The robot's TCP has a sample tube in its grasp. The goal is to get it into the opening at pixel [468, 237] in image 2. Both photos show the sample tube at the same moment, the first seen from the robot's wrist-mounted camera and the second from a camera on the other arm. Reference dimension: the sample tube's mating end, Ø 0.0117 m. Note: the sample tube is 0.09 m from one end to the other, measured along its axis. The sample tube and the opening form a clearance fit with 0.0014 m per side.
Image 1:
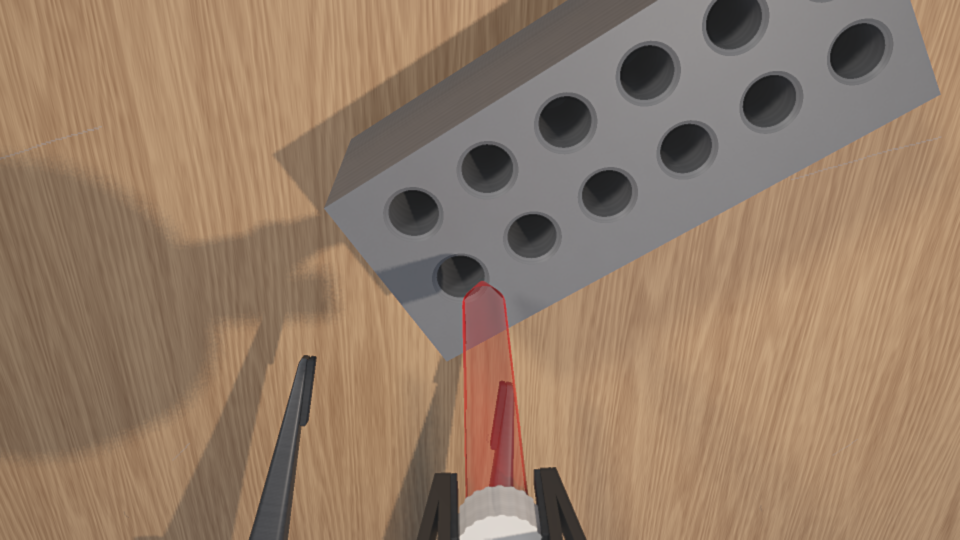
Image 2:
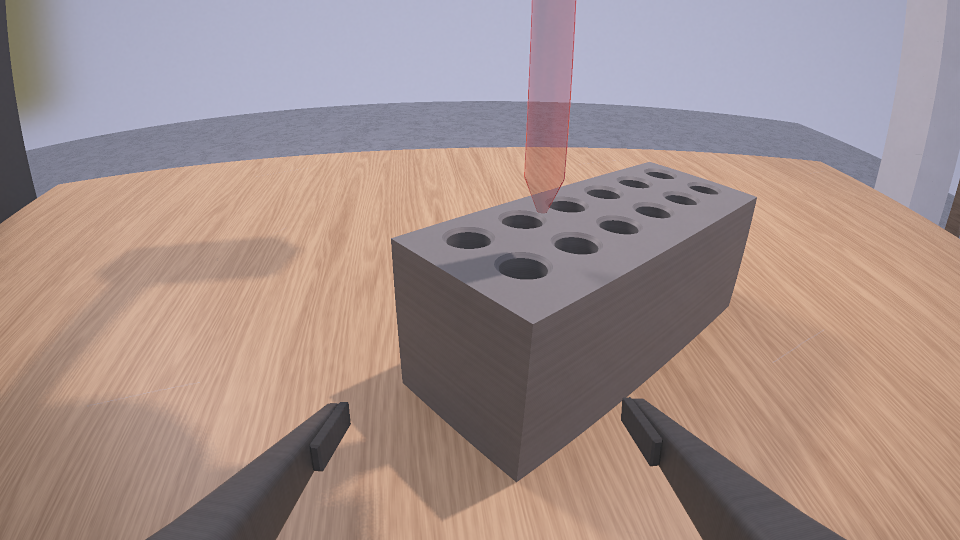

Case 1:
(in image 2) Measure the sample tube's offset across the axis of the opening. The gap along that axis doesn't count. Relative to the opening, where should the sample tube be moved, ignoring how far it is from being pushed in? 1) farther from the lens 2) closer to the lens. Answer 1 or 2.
1
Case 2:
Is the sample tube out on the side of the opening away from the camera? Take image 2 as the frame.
No
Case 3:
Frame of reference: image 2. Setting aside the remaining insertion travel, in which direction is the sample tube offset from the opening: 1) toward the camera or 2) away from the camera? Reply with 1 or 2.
1
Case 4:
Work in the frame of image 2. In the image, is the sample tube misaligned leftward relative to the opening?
No
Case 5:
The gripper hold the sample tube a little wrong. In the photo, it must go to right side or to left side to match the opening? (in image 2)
Left side
